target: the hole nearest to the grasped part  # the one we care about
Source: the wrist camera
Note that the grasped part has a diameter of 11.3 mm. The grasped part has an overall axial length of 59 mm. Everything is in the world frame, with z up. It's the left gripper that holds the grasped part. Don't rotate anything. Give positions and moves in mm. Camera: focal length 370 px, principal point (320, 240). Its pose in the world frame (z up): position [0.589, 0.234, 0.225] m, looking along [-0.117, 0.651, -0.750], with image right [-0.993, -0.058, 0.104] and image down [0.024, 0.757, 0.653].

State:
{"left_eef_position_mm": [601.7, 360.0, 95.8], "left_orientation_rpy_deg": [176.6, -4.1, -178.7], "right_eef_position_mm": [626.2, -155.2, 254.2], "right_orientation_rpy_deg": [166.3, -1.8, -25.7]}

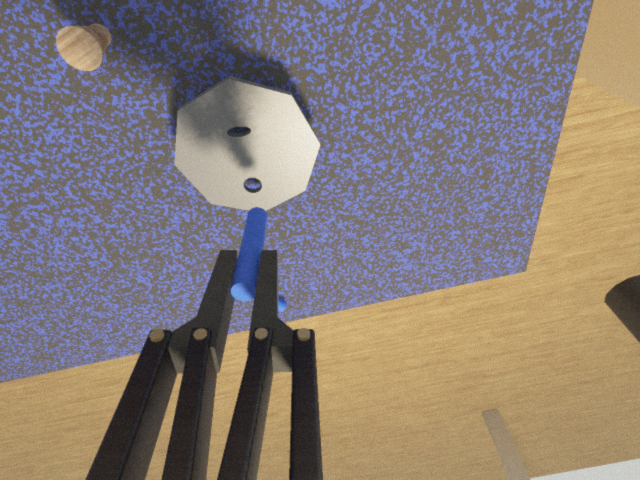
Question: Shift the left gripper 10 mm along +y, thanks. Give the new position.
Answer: [601.7, 370.0, 95.8]
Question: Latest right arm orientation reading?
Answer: [166.3, -1.8, -25.7]
